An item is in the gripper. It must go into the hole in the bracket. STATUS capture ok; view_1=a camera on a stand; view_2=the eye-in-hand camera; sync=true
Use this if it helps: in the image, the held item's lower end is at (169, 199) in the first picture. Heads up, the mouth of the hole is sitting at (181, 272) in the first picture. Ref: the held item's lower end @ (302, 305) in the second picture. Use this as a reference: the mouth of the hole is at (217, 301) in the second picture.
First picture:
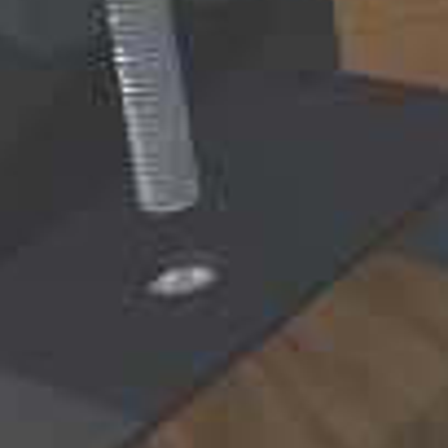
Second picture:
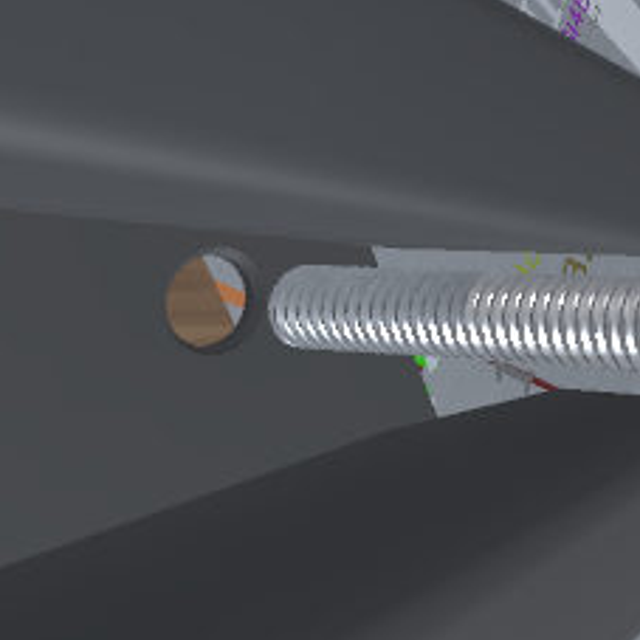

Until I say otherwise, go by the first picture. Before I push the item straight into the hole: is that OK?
Yes. It's lined up and straight, so push it straight in.
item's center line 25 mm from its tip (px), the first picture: (141, 22)
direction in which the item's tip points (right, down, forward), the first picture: [0.08, 0.94, 0.34]
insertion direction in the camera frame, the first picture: [0.08, 0.94, 0.34]
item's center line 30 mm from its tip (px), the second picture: (572, 320)
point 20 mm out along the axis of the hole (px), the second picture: (377, 310)
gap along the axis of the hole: 10.9 mm
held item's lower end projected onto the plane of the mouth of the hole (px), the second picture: (218, 301)
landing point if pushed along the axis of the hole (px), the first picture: (181, 273)
